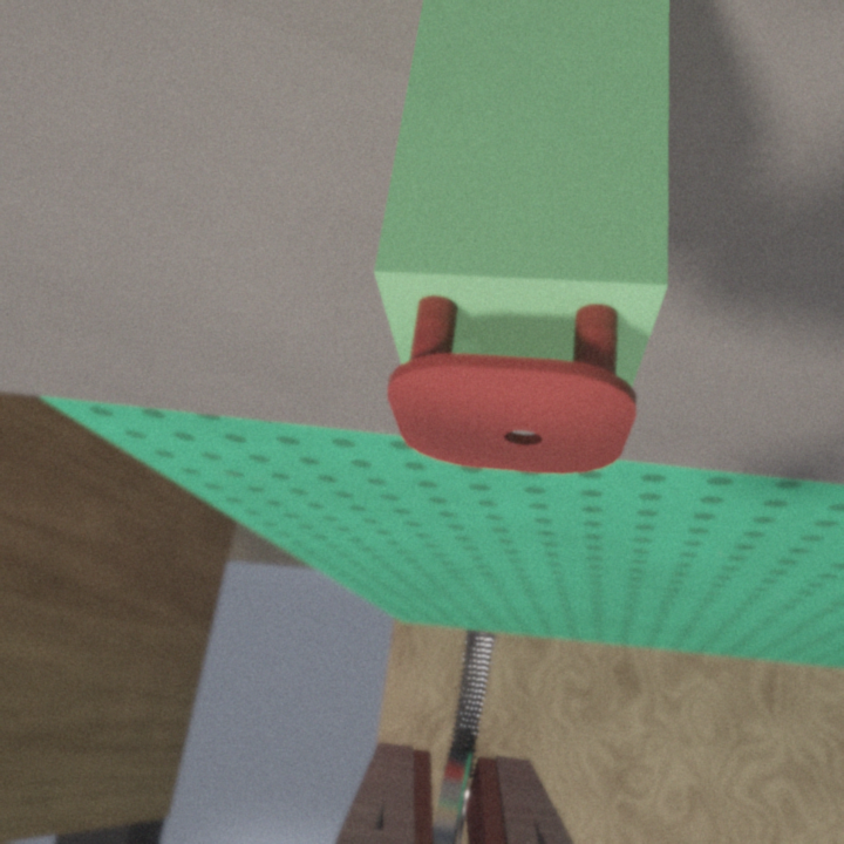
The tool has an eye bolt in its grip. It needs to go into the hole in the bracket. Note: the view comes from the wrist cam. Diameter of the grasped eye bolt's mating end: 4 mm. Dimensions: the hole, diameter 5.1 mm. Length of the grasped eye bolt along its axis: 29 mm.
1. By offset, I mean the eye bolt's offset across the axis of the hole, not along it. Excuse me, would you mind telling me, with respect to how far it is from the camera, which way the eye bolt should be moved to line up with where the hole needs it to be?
Farther from the camera
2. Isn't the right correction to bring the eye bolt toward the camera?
No
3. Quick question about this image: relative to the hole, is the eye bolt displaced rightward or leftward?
It's displaced leftward.
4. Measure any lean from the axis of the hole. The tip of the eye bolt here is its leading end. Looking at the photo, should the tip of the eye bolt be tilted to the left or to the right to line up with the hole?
To the left.
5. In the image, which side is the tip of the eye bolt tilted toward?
Right
